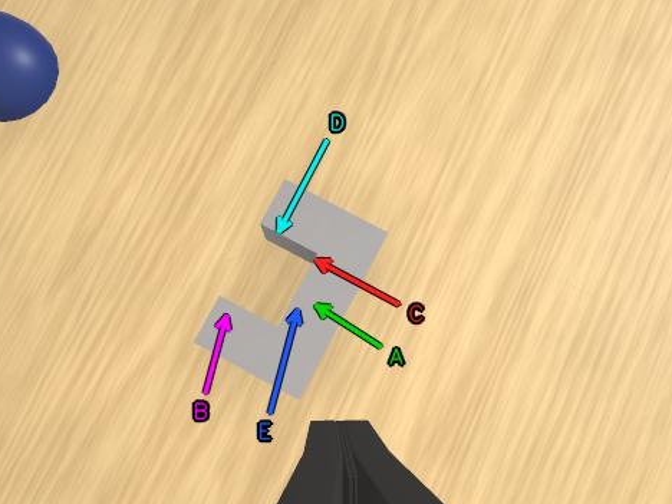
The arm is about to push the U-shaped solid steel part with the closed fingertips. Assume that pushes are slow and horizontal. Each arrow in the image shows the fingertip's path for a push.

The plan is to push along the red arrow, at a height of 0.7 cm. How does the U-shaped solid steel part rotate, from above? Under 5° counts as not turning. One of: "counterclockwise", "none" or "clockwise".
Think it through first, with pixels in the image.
The push goes from (398, 304) to (317, 260).
In the image, it goes mostly left.
The center of mass is at (299, 294).
The push's line passes above the center of mass.
Pushing left, above the center of mass, turns it counterclockwise.
Answer: counterclockwise
